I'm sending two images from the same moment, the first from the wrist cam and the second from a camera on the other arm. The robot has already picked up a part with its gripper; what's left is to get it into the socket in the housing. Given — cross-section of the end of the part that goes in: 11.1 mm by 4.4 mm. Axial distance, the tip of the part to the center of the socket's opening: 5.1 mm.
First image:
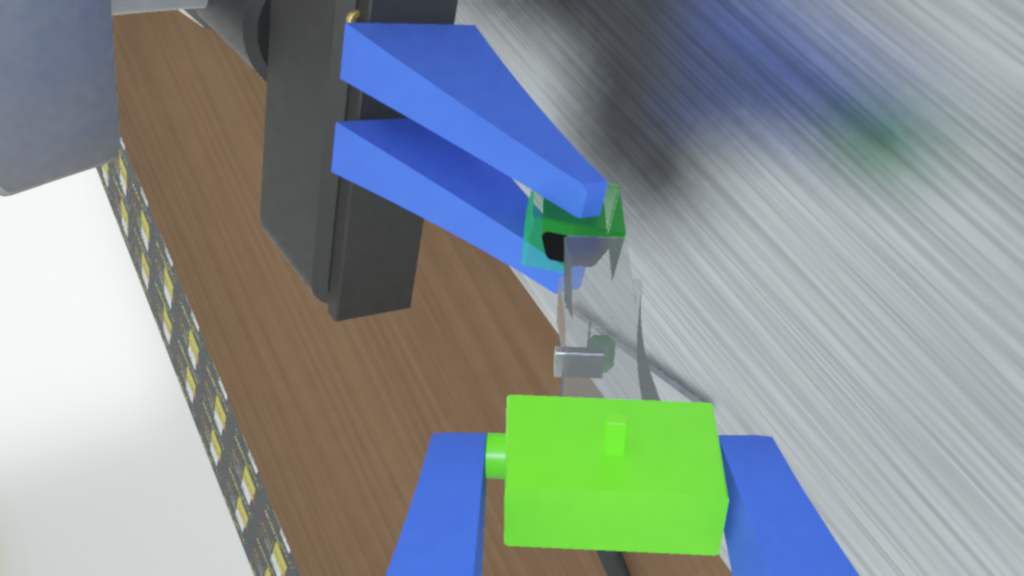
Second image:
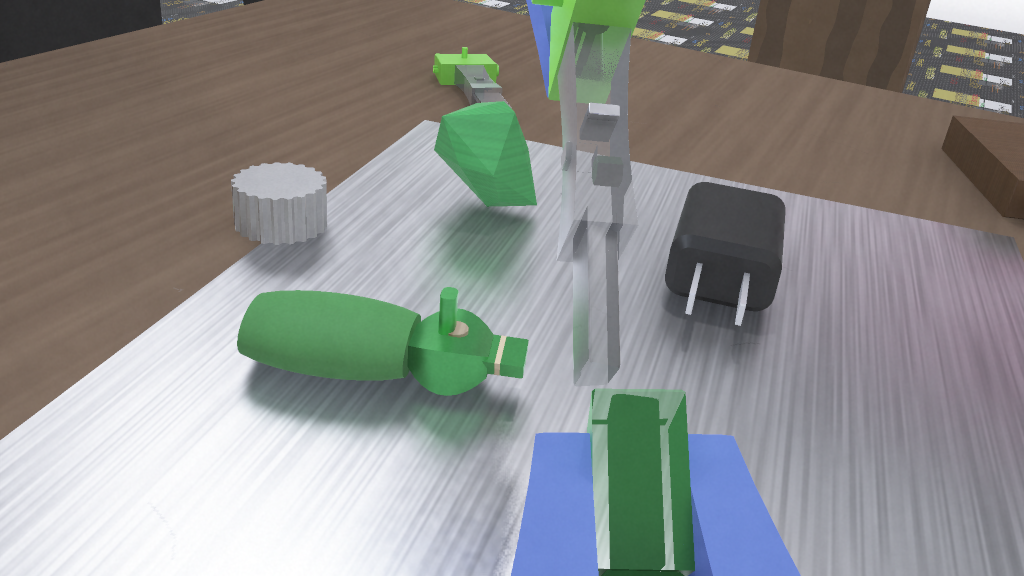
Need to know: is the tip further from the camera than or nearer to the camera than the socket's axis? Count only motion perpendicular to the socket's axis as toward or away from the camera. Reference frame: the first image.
Nearer
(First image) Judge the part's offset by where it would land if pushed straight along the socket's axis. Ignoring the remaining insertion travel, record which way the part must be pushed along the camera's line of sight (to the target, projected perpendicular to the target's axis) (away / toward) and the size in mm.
Away, 3.1 mm
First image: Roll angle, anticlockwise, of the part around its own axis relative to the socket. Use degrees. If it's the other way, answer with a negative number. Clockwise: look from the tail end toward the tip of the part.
10
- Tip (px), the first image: [594, 246]
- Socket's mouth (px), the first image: [573, 250]
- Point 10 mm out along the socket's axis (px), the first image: [573, 277]
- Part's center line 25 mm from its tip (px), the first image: [600, 322]
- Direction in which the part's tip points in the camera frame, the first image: [0.05, -0.50, 0.87]
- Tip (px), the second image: [597, 375]
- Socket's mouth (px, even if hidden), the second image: [632, 408]
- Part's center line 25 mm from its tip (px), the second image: [595, 202]
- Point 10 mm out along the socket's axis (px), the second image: [630, 331]
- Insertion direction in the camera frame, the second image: [-0.02, 0.92, -0.39]
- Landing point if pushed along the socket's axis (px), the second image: [598, 414]
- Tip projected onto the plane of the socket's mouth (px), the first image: [594, 234]
